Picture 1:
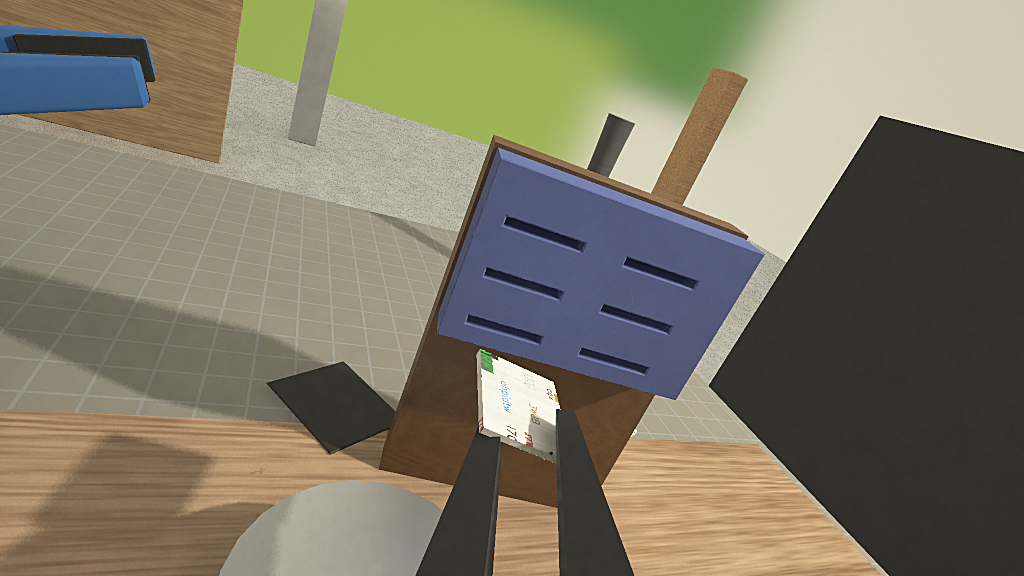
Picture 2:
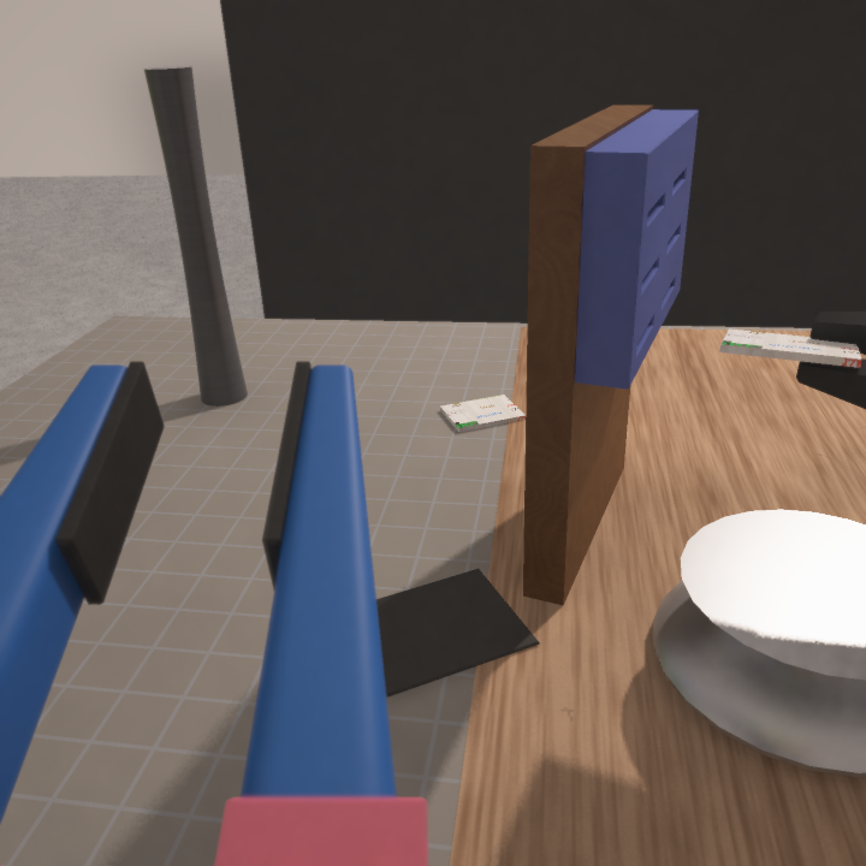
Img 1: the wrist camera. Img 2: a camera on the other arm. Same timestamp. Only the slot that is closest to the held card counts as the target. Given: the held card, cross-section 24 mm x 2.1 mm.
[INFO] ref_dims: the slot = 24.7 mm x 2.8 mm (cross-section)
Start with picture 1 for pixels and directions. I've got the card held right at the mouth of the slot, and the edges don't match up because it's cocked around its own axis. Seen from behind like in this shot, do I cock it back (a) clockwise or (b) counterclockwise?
b
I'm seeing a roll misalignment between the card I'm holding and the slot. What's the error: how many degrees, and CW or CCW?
10° CW
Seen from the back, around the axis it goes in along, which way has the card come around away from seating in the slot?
Clockwise
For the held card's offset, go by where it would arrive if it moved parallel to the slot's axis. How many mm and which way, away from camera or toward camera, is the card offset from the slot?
0.9 mm away from the camera.
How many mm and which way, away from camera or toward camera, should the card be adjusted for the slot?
0.9 mm toward the camera.
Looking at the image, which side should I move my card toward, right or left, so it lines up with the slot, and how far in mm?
Left, 1.7 mm
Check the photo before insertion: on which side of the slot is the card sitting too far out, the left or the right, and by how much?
The right, 1.7 mm
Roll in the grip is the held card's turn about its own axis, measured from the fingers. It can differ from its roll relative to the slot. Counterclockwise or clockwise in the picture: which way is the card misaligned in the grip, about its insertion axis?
clockwise
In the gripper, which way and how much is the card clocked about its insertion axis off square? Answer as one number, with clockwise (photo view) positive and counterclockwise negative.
31°
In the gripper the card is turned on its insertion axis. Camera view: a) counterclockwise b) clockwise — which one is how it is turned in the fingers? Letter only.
b
